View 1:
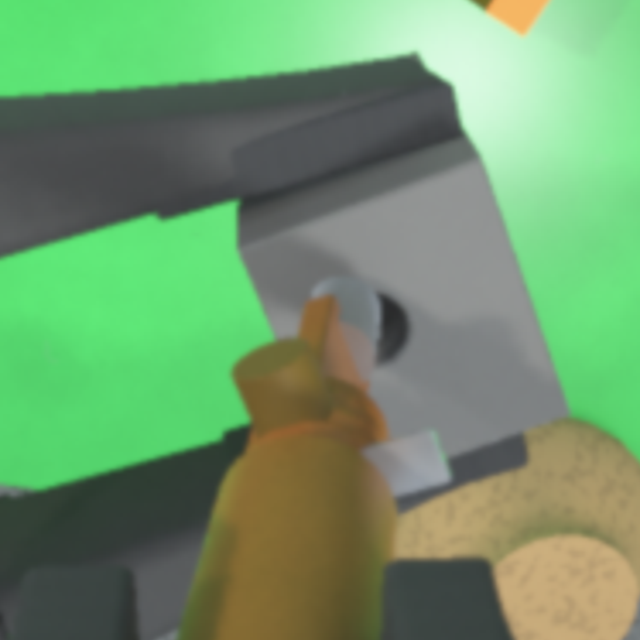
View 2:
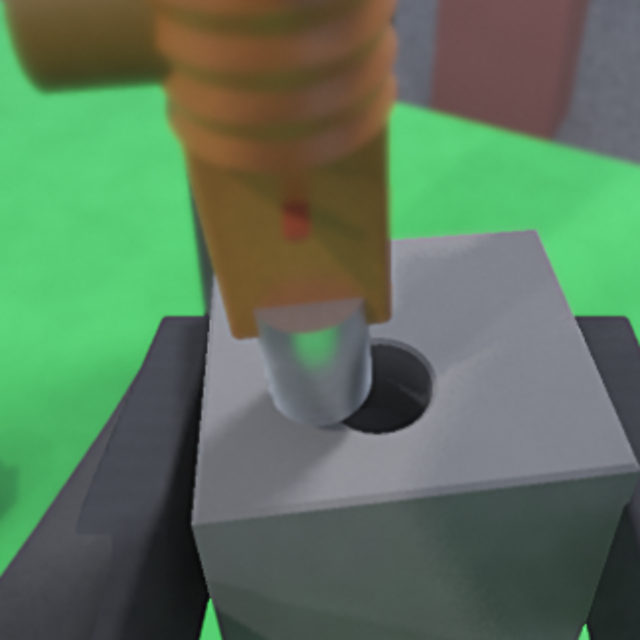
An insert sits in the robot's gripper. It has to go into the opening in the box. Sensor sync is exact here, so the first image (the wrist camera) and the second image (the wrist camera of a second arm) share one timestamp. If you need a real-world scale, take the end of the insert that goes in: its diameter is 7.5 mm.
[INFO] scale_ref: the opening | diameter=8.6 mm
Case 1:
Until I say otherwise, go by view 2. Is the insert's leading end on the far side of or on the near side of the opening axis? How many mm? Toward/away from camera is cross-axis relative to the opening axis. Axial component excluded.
2 mm to the near side
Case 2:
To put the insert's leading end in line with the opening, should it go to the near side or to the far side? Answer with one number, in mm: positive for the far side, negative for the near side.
2
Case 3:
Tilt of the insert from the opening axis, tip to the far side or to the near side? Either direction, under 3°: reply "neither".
Far side
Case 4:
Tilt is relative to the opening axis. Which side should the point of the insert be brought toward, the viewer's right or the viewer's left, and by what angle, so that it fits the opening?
The viewer's left, 1.9°
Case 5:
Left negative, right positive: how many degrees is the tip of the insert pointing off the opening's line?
1.9°
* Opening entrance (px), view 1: [368, 330]
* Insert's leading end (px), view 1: [343, 309]
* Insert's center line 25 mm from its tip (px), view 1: [322, 424]
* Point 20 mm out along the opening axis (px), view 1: [387, 418]
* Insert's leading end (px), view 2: [320, 380]
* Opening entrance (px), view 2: [378, 383]
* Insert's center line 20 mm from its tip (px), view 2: [295, 191]
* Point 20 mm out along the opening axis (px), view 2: [380, 179]
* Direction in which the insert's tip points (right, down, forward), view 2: [-0.01, 0.72, 0.69]
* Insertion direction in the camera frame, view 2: [-0.03, 0.81, 0.58]
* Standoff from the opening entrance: 3 mm
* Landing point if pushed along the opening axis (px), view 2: [322, 403]
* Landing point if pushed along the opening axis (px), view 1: [341, 299]
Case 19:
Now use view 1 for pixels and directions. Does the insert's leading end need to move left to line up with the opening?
No
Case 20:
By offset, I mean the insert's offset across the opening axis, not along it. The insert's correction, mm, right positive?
2 mm
